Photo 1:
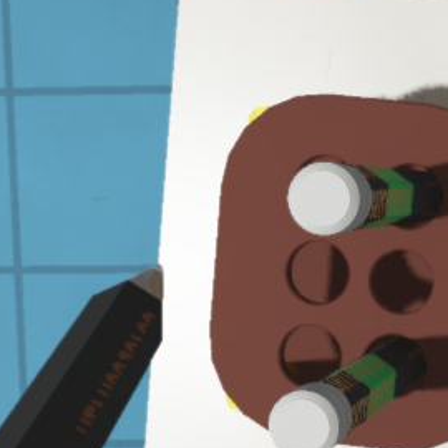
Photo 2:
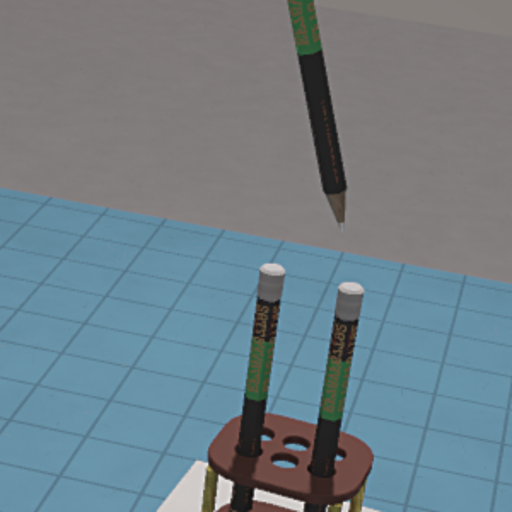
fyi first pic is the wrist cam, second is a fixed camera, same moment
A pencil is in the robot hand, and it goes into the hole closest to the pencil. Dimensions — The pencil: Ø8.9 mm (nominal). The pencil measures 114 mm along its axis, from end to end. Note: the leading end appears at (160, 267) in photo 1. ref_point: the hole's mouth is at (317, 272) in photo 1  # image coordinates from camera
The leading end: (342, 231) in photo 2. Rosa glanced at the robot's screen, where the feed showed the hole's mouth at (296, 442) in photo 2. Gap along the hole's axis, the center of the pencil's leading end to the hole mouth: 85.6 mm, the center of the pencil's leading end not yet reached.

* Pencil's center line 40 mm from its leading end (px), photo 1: (66, 415)
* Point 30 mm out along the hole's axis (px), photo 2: (307, 372)
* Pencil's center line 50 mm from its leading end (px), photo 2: (317, 92)
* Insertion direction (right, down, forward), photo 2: [-0.10, 0.85, 0.51]
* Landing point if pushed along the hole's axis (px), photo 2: (309, 443)
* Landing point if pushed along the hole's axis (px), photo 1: (309, 244)

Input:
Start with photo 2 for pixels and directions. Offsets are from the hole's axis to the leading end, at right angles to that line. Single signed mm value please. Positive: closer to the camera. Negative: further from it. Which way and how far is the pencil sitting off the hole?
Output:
-1

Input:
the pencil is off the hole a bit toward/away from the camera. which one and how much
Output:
away, 1 mm

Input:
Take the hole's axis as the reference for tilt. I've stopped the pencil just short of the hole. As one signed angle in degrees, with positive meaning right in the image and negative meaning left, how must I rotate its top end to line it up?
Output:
18°

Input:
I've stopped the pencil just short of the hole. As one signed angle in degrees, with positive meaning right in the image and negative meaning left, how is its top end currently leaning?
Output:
-18°

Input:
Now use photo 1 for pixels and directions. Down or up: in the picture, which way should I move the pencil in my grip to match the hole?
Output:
down

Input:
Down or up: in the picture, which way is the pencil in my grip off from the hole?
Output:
up
